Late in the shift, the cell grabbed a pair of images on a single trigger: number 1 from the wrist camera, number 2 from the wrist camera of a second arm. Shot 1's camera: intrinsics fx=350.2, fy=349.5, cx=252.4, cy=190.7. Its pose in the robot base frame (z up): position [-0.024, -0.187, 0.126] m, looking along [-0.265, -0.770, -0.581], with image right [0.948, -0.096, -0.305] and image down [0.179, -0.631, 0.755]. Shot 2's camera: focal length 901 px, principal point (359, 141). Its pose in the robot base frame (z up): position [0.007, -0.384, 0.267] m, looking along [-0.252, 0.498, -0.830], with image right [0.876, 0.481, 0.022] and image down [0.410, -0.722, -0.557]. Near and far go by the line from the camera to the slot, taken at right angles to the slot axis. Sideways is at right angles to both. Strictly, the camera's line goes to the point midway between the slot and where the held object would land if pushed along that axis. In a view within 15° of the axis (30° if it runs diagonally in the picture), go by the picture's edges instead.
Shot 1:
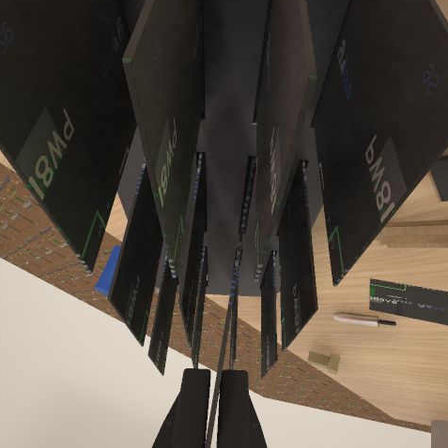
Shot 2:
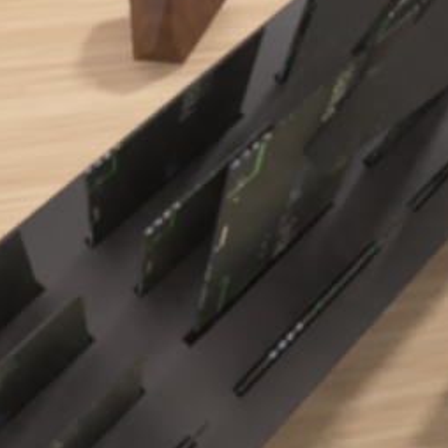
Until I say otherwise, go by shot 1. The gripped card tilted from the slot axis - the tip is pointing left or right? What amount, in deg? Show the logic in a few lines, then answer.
Tip at (246, 206)
50 mm back along its center line: (226, 332)
If it were straight, that would be at (242, 338)
The difference has a component of 15.4 px left
At about 3.2 px/mm, that's 15.4 / 3.2 = 4.8 mm
Its back end leans asin(4.8 / 50) = 6° that way, so its tip points right
Final answer: Right, 6°

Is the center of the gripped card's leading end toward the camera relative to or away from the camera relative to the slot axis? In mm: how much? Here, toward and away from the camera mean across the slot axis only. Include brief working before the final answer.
Shot 1: tip at (246, 206), slot at (246, 201)
Shot 2: tip at (268, 261), slot at (262, 267)
Let g be the gap along the axis, d the offset away from shot 1's camera, and s the offset to the right in shot 1
s ≈ 0.2 mm
In shot 1 it looks 2.2 mm out along the axis: 0.83 g + 0.56 d = 2.2
In shot 2 it looks 2.3 mm out along the axis: 0.29 g - 0.94 d - 0.19 s = 2.3
Solving: g = 3.6 mm, d = -1.4 mm
Final answer: Toward, 1.4 mm

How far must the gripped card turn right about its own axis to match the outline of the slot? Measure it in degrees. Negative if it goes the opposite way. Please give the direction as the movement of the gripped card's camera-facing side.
0

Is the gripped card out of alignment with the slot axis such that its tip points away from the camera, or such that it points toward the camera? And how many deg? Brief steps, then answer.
Tip at (246, 206)
50 mm back along its center line: (226, 332)
If it were straight, that would be at (242, 338)
The difference has a component of 4.1 px toward the camera
At about 0.81 px/mm, that's 4.1 / 0.81 = 5.1 mm
Its back end leans asin(5.1 / 50) = 6° that way, so its tip points away from the camera
Final answer: Away, 6°
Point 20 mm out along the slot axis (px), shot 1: (244, 245)
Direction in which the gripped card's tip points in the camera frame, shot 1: [0.11, -0.74, 0.66]
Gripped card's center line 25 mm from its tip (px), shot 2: (282, 220)
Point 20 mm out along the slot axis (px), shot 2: (274, 247)
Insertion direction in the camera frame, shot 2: [-0.24, 0.38, 0.89]
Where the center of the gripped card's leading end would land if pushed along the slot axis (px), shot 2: (266, 264)
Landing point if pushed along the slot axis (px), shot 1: (246, 199)
